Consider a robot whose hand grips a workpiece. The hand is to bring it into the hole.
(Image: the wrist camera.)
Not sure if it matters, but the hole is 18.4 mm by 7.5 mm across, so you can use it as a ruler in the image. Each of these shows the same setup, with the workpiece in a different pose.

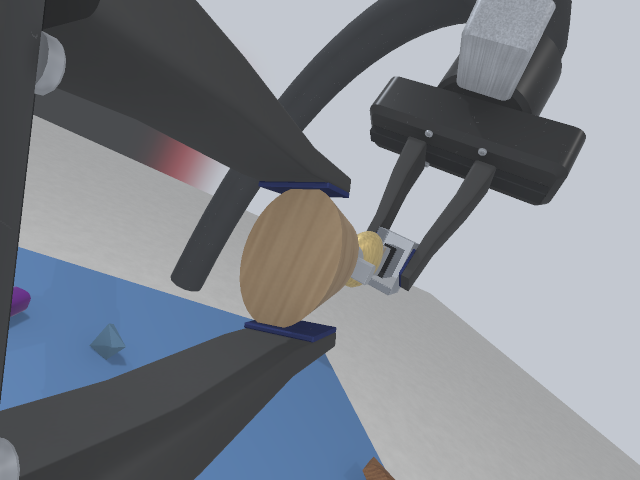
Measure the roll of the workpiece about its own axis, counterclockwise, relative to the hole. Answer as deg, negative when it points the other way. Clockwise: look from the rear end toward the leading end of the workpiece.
0

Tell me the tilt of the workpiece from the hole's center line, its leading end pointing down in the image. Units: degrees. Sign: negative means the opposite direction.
0

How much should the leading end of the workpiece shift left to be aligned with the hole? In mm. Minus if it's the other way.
-0.4

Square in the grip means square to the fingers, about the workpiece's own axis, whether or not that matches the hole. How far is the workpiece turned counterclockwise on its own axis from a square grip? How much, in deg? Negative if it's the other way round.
-21
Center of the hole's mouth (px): (383, 260)
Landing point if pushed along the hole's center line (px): (382, 259)

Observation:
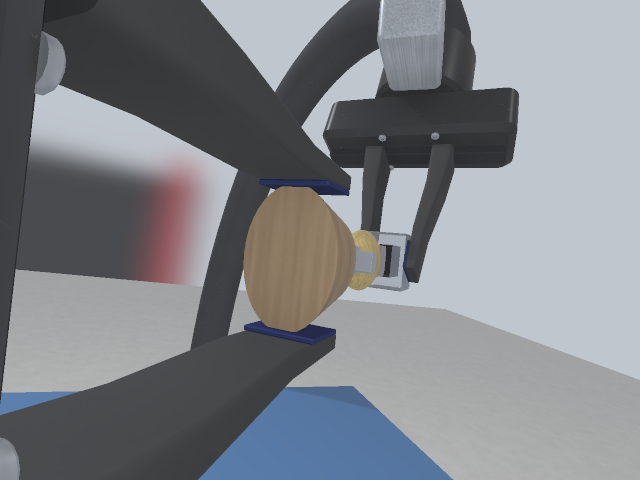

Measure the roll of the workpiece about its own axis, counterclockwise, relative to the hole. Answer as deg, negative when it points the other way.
0

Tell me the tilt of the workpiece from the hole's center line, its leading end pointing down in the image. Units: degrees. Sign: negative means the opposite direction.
0

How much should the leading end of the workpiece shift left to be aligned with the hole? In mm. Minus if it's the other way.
-0.1

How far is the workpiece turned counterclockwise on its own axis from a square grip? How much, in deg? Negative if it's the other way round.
0
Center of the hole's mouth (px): (384, 260)
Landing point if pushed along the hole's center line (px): (384, 260)
